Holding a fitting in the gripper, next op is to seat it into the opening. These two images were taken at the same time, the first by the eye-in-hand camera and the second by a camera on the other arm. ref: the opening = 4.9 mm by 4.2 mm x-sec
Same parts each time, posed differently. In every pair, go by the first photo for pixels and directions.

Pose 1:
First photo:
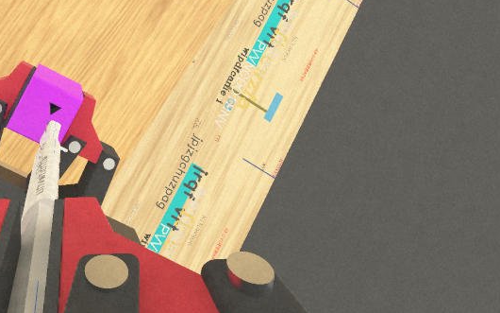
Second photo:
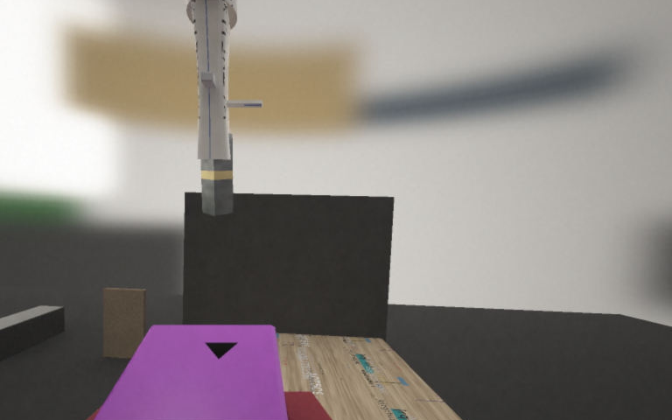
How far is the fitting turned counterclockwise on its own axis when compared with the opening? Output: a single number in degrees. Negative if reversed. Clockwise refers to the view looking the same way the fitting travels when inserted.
0
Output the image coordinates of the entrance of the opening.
(53, 108)
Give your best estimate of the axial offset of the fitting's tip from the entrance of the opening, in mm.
18.8

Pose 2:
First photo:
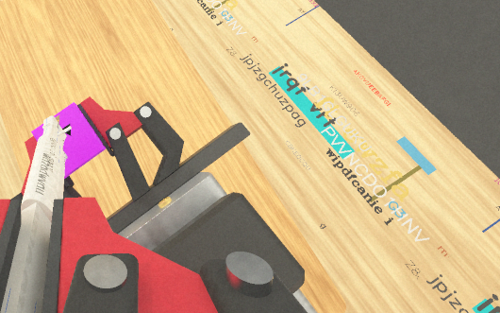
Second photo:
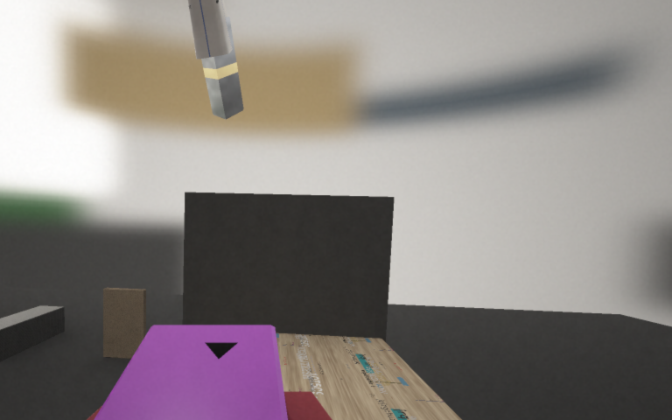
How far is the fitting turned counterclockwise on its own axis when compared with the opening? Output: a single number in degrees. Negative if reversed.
-3
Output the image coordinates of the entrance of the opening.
(66, 129)
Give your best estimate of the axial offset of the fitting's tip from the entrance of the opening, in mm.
30.6
